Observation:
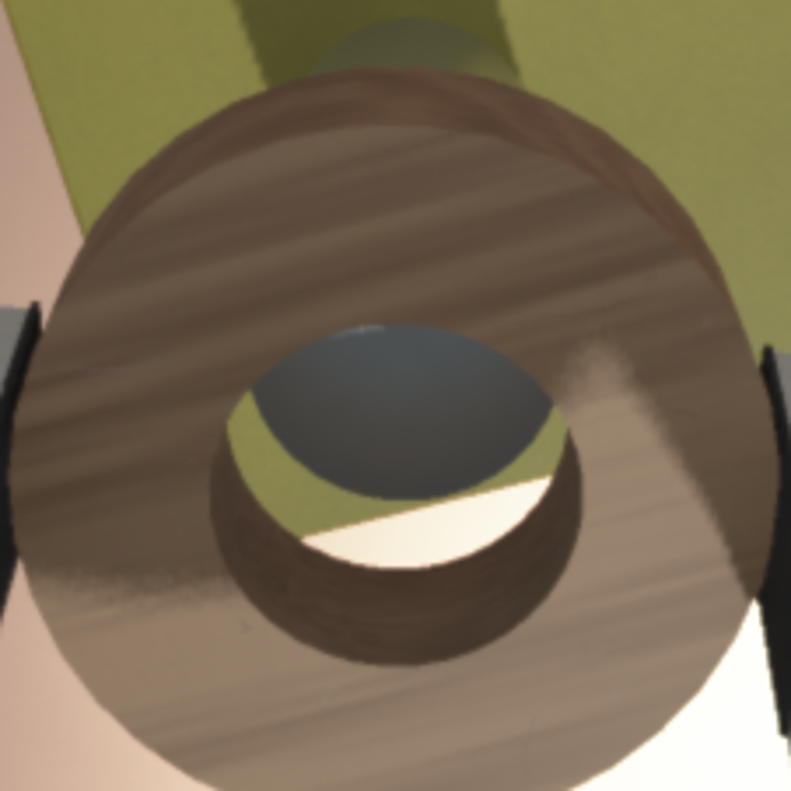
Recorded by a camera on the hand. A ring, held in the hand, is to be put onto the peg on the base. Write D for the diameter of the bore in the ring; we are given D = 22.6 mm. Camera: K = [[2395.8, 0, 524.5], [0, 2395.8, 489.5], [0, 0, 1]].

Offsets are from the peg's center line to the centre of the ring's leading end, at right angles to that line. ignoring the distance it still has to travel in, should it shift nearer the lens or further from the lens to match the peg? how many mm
nearer the lens, 1 mm
